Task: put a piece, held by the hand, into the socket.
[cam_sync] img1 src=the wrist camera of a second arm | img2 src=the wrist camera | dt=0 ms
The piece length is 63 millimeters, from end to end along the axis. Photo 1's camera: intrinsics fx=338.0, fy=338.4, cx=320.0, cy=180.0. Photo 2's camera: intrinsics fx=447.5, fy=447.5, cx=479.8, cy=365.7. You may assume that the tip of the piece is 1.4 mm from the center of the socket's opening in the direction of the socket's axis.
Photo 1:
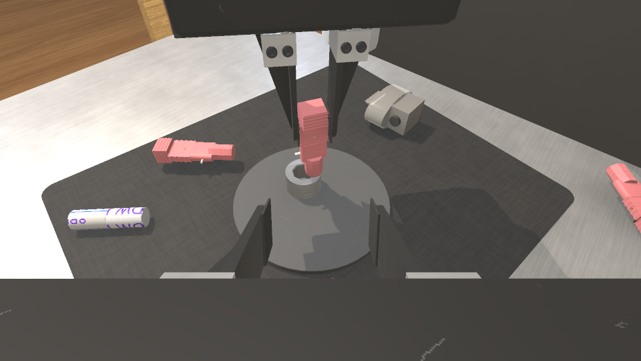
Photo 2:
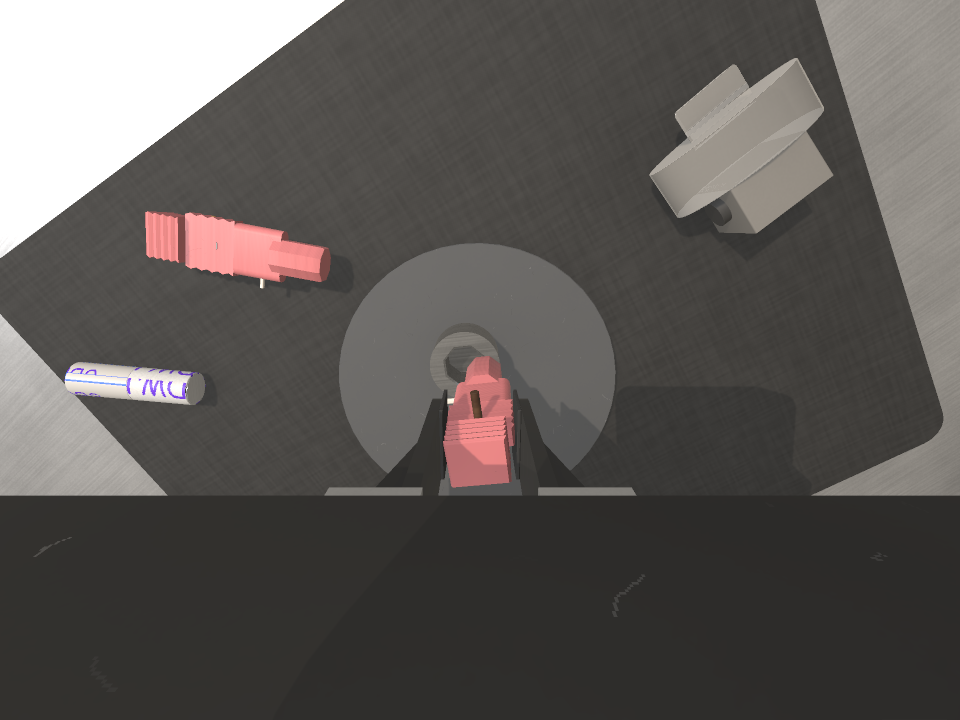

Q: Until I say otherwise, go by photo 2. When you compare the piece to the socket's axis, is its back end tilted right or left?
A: left
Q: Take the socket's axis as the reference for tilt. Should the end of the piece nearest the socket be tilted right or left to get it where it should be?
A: left
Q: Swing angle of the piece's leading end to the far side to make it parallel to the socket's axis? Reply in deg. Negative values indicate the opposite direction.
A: 5
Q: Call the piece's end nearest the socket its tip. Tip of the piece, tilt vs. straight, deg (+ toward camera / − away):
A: 5°
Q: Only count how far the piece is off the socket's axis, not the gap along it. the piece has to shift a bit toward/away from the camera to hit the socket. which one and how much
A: toward, 1 mm
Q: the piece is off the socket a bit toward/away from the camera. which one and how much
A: away, 1 mm
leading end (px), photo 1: [313, 170]
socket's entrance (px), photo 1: [303, 171]
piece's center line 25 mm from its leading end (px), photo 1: [313, 148]
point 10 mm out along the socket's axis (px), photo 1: [303, 162]
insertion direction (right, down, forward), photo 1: [-0.03, 0.66, 0.75]
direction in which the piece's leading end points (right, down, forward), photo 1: [0.00, 0.59, 0.80]
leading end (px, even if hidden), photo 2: [484, 371]
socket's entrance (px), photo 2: [464, 366]
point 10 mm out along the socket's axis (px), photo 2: [464, 374]
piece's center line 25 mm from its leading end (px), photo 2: [482, 399]
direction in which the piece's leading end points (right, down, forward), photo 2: [0.04, -0.37, 0.93]
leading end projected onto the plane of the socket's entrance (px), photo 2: [484, 370]
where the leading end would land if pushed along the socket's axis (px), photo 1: [313, 171]
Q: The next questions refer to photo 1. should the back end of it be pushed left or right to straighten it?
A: right
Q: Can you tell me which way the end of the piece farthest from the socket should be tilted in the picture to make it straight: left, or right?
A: Right
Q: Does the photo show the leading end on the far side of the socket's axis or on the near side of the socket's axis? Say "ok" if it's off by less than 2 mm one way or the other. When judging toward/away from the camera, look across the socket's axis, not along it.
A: ok
